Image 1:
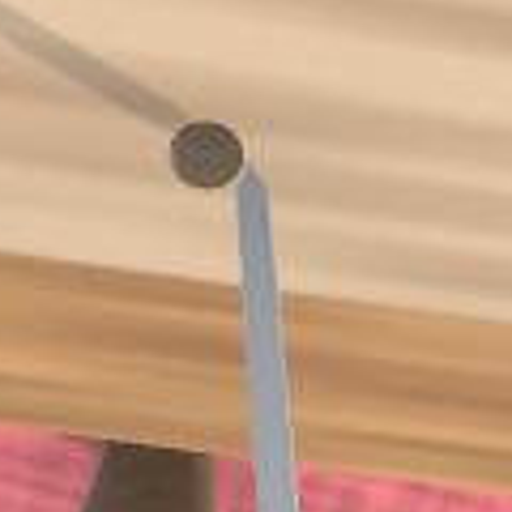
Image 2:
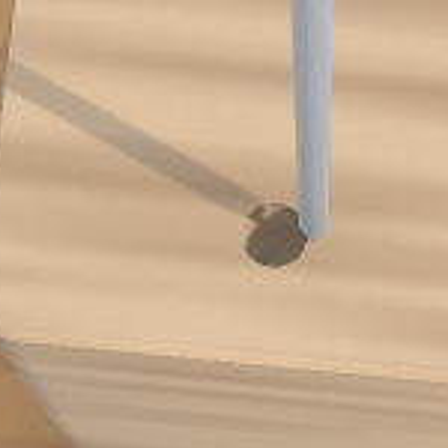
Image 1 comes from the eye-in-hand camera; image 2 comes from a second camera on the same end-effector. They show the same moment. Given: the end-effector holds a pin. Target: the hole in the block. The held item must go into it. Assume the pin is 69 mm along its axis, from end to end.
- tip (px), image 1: (250, 166)
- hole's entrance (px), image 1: (206, 155)
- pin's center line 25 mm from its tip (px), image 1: (273, 445)
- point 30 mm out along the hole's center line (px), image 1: (165, 431)
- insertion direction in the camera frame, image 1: [0.00, -0.43, 0.90]
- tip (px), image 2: (313, 240)
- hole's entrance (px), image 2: (274, 234)
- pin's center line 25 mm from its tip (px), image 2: (311, 35)
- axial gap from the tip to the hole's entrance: 0.2 mm
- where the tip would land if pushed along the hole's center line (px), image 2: (313, 241)
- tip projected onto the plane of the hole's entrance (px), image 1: (250, 164)
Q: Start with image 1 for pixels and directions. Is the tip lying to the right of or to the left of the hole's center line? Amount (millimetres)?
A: right, 2.7 mm
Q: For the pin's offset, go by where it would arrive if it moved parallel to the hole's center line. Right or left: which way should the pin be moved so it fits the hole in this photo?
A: left
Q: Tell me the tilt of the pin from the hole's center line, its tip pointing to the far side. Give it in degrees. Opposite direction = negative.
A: -7.5
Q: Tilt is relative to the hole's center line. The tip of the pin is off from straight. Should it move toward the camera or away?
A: away
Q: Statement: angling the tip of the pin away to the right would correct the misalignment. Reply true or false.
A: true
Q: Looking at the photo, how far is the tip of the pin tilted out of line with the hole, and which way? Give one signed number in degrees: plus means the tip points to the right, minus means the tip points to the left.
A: -5.9°
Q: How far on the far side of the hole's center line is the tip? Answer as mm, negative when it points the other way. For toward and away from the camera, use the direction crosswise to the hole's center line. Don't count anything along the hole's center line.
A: 0.3
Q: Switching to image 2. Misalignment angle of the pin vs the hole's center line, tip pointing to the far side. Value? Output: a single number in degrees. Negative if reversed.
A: 8.8
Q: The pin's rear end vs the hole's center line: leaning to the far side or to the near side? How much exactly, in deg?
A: near side, 8.8°
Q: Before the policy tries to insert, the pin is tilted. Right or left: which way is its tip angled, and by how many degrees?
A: Left, 3.7 degrees
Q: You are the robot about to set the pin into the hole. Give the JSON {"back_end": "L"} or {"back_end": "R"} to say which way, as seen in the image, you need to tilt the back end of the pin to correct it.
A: {"back_end": "L"}
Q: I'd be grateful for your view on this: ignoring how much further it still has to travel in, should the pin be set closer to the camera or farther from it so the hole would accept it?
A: farther
